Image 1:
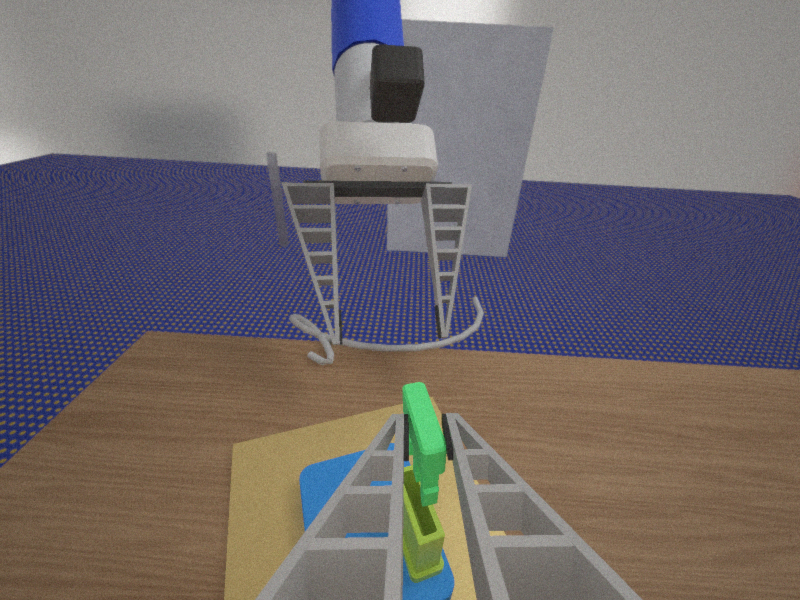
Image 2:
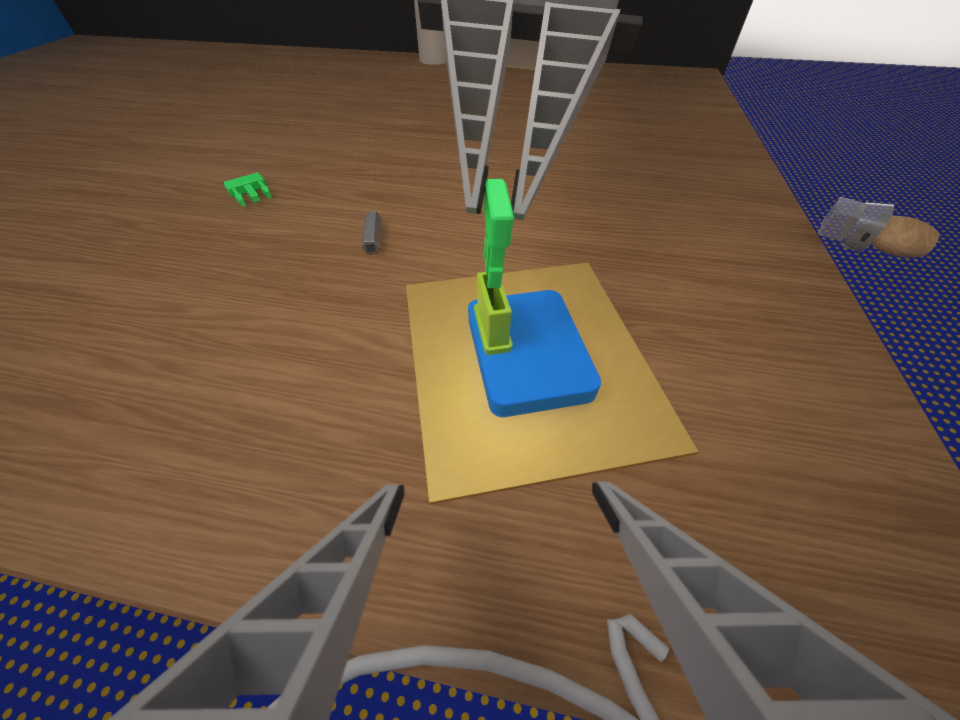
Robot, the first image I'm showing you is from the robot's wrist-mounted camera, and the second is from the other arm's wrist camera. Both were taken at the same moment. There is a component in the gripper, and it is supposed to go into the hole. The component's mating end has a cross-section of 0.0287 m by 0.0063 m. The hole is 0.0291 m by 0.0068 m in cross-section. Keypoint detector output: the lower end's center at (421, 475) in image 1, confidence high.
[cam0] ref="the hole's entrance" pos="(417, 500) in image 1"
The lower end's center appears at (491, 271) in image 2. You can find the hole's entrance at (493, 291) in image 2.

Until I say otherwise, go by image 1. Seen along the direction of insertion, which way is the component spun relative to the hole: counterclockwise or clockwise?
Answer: It's spun clockwise.

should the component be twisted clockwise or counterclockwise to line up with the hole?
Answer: counterclockwise

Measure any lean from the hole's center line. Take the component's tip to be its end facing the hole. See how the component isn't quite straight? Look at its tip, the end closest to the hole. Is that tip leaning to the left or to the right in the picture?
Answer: Right

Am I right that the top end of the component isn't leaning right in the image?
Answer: Yes

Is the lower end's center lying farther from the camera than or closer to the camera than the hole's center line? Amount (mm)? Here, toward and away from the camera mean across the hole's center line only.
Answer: farther, 2 mm

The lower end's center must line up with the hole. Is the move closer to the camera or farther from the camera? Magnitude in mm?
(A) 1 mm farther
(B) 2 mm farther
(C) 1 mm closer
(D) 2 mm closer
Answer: D

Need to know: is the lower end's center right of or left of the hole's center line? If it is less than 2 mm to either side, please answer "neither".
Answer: neither

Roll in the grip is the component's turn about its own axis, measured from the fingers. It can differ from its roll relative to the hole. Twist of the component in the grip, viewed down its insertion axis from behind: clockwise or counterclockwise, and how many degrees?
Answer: Counterclockwise 12°

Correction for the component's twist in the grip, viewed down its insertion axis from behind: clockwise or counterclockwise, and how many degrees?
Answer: Clockwise 12°
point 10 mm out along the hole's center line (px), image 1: (419, 487)
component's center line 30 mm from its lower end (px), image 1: (422, 429)
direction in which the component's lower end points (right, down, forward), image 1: [0.01, 0.84, 0.54]
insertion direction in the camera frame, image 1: [-0.05, 0.85, 0.53]
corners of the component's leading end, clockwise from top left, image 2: (483, 255), (495, 255), (500, 288), (487, 288)
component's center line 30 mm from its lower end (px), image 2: (497, 216)
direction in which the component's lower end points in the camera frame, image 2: [-0.05, 0.63, 0.77]
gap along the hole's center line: 15 mm
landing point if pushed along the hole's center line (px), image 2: (491, 294)
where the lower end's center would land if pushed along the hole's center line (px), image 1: (419, 495)

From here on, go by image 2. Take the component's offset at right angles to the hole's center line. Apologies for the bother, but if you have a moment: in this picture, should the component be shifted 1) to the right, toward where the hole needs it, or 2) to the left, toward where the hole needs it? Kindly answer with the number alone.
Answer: 1

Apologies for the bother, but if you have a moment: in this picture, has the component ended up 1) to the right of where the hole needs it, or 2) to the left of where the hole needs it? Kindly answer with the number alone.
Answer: 2
